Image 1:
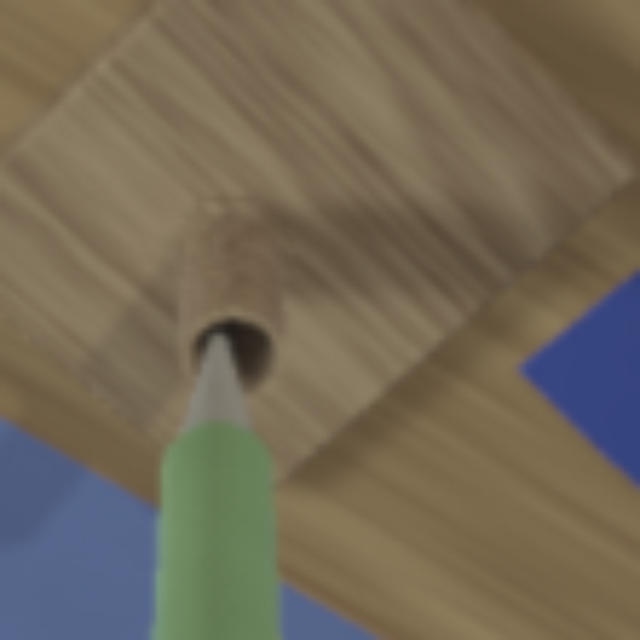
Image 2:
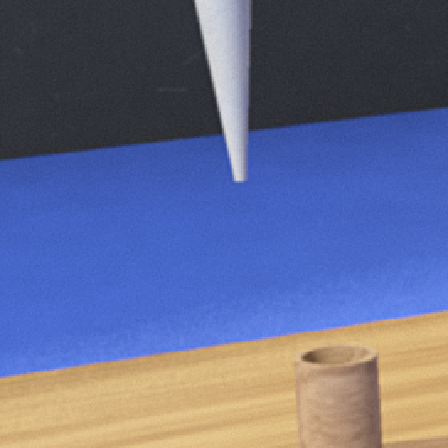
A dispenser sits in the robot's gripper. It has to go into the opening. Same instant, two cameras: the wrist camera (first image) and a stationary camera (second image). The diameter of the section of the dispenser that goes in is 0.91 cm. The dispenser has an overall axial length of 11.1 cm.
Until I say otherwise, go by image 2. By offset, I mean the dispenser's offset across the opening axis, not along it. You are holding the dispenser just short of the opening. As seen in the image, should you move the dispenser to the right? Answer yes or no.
Yes
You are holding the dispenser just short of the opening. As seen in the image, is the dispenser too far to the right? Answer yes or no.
No
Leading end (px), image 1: (218, 342)
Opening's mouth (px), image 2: (335, 355)
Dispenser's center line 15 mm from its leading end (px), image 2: (232, 91)
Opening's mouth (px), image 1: (233, 357)
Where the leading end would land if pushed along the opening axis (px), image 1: (218, 241)
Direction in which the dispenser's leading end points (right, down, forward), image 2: [0.07, 0.99, 0.12]
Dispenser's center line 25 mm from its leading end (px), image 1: (217, 439)
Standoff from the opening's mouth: 29.0 mm
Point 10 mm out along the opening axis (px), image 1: (233, 392)
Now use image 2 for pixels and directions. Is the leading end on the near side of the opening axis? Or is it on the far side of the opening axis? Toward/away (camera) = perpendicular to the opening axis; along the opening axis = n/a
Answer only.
Far side
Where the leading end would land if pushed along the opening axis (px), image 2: (252, 347)
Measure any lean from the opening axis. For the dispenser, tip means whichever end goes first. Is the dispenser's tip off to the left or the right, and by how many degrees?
The right, 2°
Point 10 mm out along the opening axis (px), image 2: (332, 296)
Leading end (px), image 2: (240, 180)
